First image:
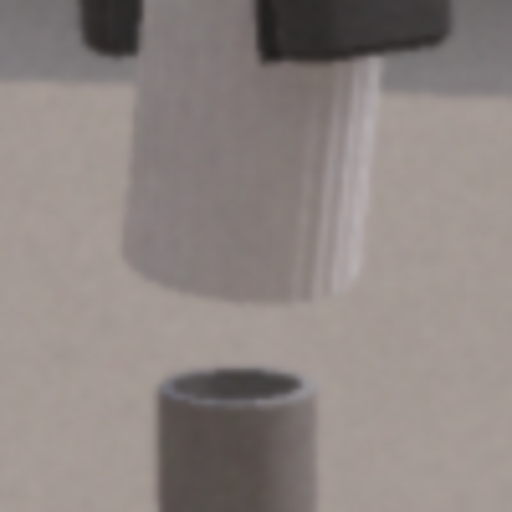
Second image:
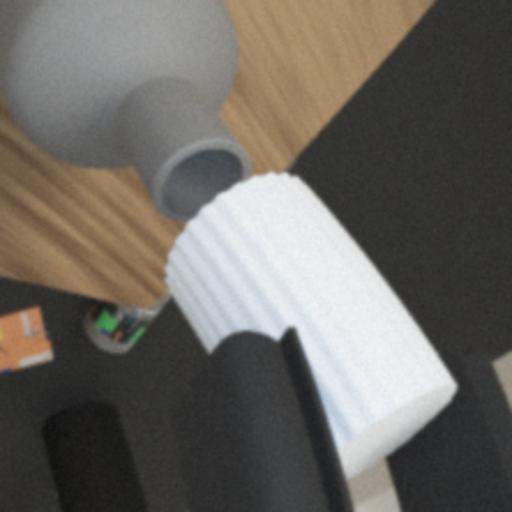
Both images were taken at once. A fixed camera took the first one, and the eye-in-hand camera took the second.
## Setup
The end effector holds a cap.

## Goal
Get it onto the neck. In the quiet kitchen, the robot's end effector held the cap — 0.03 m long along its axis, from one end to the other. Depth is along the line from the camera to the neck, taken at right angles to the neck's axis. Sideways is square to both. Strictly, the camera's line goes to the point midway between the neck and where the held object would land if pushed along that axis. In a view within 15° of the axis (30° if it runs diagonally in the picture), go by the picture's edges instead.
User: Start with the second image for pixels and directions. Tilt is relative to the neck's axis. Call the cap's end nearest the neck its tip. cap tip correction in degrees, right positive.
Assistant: 7

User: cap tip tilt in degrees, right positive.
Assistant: -7

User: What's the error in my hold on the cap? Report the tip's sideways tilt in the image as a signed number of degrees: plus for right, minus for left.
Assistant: -7°

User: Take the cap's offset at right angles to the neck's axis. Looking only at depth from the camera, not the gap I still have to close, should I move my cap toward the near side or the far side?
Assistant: Toward the far side.

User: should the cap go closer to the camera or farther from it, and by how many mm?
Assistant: farther from the camera, 0.8 mm

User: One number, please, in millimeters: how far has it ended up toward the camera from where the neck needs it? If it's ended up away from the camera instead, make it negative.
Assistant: +0.8 mm
